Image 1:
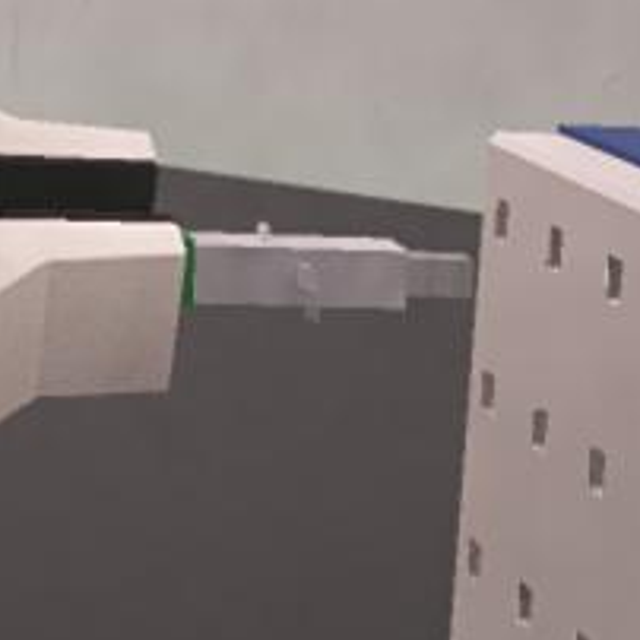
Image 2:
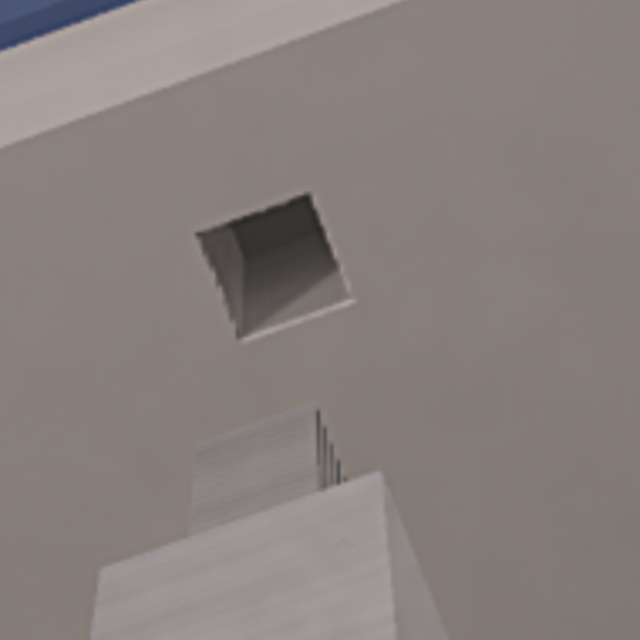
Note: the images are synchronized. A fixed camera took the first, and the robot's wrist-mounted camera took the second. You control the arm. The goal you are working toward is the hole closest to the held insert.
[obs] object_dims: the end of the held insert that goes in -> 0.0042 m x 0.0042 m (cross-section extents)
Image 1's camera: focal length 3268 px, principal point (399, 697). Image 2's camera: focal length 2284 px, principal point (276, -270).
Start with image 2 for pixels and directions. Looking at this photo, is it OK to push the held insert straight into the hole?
Yes. It's lined up and straight, so slide it straight in.

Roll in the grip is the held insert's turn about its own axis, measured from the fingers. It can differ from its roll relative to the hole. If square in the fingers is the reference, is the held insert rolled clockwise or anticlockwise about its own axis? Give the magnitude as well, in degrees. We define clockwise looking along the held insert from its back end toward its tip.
20.9° anticlockwise
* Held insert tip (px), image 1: (467, 275)
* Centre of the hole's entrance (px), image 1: (613, 280)
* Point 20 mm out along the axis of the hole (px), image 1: (442, 274)
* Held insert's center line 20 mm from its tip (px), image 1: (292, 270)
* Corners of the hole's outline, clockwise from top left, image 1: (609, 255), (622, 262), (618, 304), (605, 297)
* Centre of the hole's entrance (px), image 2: (275, 267)
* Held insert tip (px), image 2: (277, 475)
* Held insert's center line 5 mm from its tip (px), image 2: (278, 555)
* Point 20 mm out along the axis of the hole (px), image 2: (275, 521)
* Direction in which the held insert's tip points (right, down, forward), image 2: [0.00, -0.17, 0.99]
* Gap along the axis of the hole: 17 mm
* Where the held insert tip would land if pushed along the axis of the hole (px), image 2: (277, 266)
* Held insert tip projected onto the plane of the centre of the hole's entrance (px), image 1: (614, 280)
